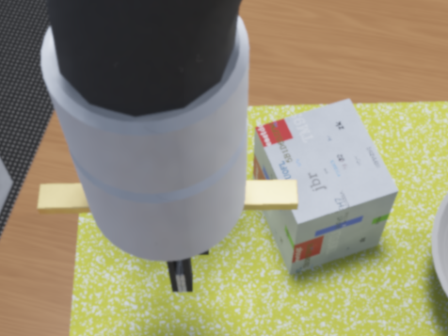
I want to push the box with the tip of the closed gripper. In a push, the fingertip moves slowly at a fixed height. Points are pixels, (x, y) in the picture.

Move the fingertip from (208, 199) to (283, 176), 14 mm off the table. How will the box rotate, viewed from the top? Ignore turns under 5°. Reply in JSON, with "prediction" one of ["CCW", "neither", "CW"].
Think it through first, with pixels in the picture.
In the picture, it goes mostly right.
The center of mass is at (319, 188). Projected to the push's height, it's at (315, 205).
The push's line passes above the center of mass.
Pushing right, above the center of mass, turns it clockwise.
Answer: {"prediction": "CW"}
